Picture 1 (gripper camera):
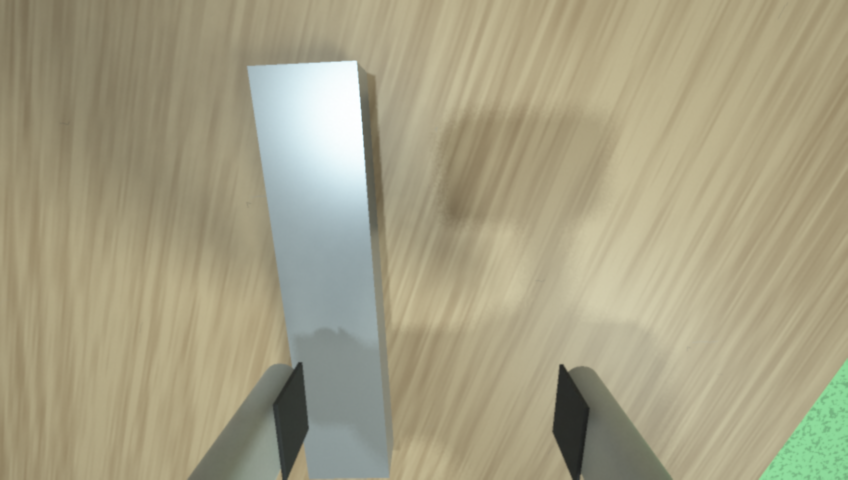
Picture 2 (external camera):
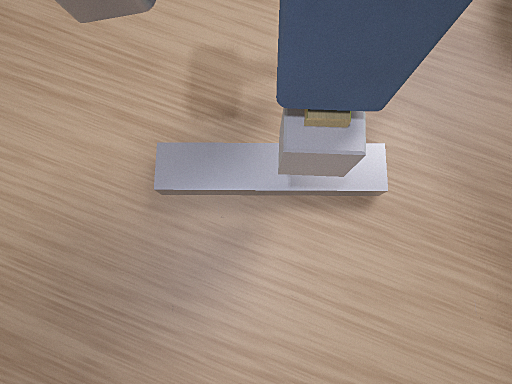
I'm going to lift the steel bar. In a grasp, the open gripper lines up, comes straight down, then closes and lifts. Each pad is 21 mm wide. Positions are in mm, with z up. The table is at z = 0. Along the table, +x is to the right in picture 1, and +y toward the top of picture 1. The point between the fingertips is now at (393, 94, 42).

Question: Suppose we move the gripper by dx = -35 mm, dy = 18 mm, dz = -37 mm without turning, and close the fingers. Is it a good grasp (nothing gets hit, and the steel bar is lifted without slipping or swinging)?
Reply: Yes.

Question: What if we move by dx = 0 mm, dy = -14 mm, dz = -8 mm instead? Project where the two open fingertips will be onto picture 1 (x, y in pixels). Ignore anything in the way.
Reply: (319, 417) and (541, 419)

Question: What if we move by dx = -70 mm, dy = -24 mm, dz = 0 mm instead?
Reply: (72, 462) and (301, 465)

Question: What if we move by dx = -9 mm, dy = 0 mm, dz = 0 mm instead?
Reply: (271, 395) and (520, 398)
